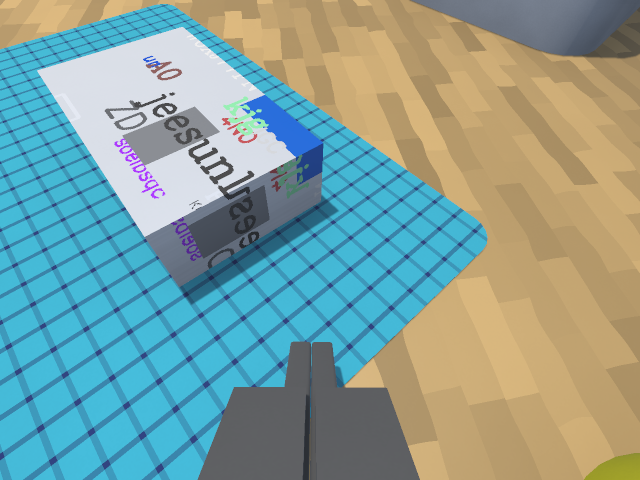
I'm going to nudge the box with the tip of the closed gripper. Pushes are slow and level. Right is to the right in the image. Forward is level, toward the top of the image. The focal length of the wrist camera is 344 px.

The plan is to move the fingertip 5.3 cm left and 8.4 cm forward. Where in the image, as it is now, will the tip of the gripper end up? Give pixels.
(199, 168)

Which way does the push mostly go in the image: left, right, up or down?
up

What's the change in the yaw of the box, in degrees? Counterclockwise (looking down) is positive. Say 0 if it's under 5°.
0
